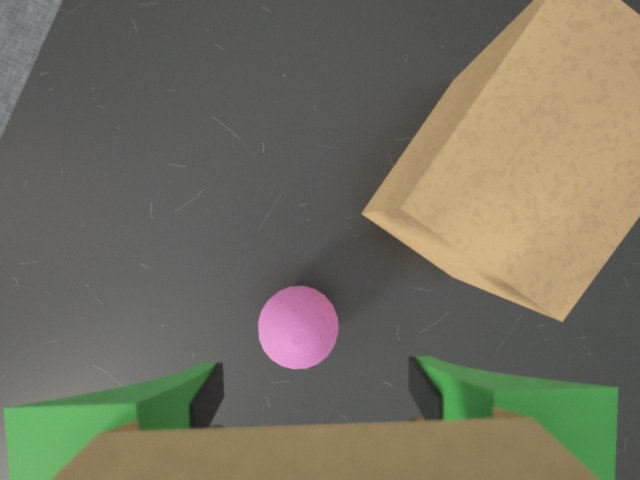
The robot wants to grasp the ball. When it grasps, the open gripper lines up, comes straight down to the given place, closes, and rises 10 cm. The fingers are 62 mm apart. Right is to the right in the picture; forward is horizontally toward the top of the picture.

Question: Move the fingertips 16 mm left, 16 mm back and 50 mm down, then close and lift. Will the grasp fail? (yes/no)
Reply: yes

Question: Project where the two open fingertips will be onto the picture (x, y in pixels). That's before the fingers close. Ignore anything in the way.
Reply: (219, 359) and (344, 356)

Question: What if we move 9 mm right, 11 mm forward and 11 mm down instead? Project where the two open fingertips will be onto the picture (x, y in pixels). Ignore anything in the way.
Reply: (256, 334) and (422, 329)

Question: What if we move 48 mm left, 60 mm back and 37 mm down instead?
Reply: (143, 467) and (278, 462)

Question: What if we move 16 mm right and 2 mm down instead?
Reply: (272, 376) and (452, 370)

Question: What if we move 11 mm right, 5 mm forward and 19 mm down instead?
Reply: (265, 343) and (421, 338)
